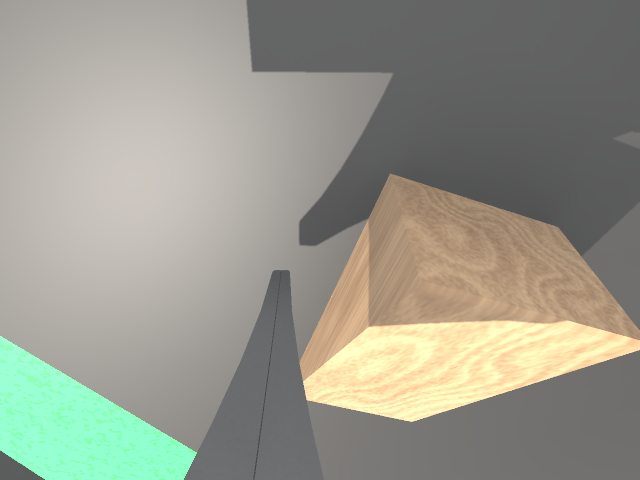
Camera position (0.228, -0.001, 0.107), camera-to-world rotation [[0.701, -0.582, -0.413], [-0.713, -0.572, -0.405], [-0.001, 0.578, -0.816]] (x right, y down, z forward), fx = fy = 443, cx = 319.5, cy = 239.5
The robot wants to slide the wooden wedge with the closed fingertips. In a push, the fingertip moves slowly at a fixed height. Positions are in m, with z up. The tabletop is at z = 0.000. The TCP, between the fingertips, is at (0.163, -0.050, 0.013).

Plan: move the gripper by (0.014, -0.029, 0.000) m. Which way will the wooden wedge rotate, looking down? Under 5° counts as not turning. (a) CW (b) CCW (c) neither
c

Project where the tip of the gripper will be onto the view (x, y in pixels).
(389, 307)

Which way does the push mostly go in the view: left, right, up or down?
right
